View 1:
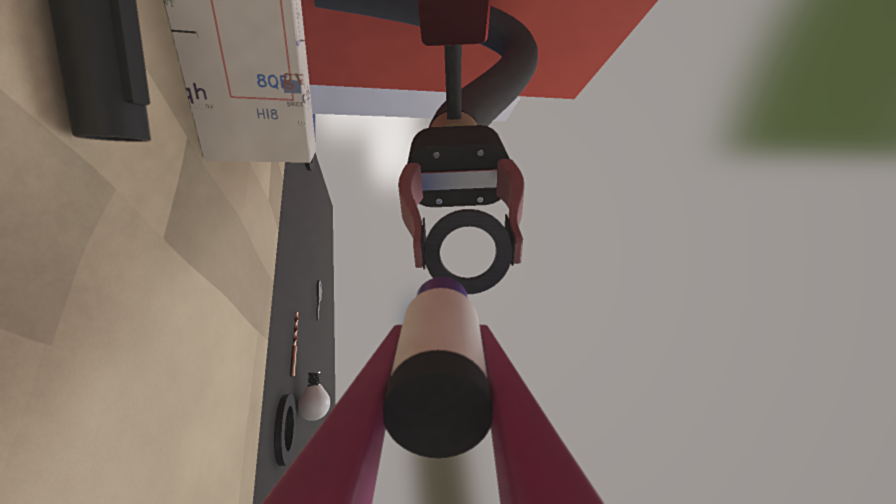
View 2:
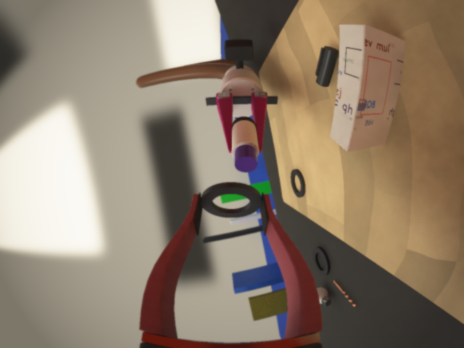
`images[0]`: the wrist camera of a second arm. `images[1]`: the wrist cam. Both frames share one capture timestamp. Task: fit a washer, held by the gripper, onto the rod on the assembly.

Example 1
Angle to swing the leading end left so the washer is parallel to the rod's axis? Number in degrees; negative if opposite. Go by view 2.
-1
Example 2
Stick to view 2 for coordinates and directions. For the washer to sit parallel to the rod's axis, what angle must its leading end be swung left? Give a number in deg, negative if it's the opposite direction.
-1
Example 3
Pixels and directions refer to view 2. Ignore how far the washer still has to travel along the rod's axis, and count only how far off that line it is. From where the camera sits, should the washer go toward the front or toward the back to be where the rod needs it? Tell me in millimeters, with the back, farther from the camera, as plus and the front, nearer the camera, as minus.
+5.9 mm
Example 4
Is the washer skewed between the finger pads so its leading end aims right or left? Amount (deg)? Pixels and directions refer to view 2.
Hard to tell from this view: probably between 24° left and 15° right. A closer look or another angle would help.
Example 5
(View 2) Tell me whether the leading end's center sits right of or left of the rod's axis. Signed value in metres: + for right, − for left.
-0.0138
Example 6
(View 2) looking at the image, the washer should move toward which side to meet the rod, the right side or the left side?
the right side
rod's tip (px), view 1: (441, 300)
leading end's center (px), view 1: (468, 254)
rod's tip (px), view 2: (246, 164)
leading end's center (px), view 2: (231, 199)
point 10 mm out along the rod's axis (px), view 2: (246, 172)
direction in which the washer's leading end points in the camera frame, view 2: [0.00, -0.77, 0.64]
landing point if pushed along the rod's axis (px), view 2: (231, 160)
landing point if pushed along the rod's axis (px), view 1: (473, 288)
